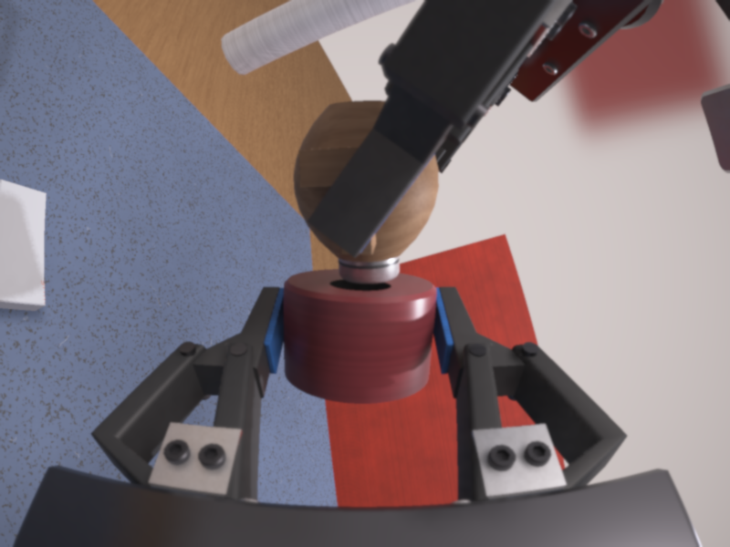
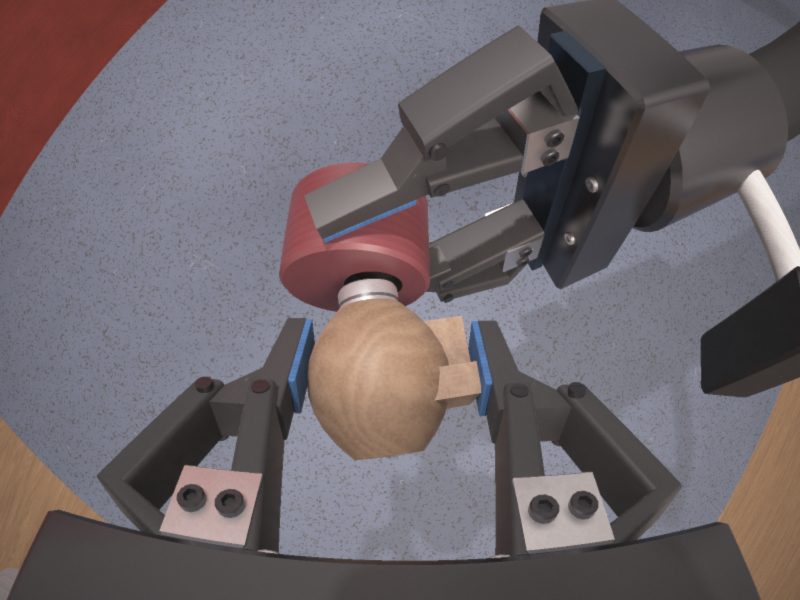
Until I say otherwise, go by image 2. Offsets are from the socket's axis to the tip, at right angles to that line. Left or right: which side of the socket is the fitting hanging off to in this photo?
left
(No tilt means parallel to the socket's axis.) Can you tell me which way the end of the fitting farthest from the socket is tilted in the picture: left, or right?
Right
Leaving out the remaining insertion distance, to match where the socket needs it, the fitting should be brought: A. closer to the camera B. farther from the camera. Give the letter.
B
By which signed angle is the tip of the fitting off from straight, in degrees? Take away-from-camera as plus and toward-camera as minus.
-3°
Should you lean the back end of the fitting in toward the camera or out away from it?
toward
